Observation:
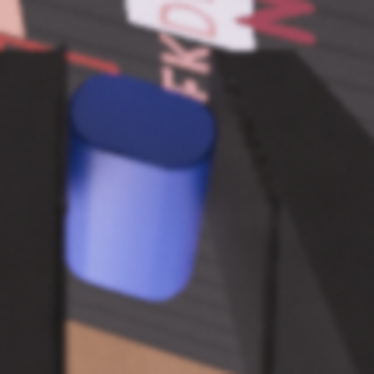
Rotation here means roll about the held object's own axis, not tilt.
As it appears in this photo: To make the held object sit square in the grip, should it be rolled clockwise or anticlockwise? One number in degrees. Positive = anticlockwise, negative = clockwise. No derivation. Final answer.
18
